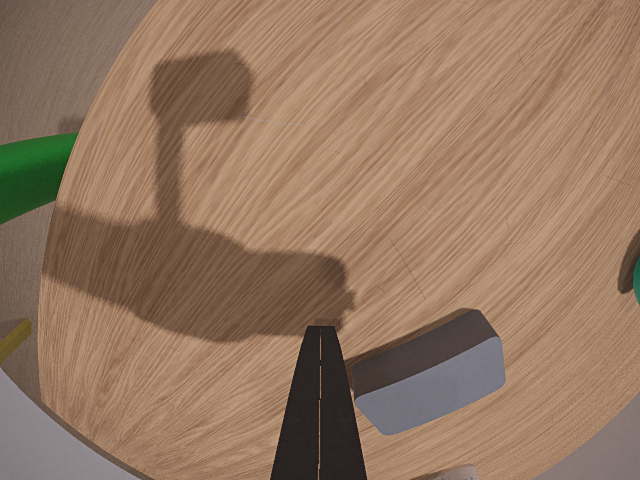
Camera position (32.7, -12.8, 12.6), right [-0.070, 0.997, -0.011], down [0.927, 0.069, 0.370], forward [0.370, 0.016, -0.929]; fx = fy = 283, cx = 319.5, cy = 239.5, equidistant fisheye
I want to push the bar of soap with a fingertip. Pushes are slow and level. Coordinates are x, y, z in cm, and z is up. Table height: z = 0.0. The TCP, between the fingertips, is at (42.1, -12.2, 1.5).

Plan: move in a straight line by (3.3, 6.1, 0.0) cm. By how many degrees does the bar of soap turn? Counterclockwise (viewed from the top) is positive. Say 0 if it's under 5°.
0

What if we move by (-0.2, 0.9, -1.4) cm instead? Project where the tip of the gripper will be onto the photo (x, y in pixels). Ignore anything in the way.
(337, 314)

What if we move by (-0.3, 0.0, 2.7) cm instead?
(320, 366)
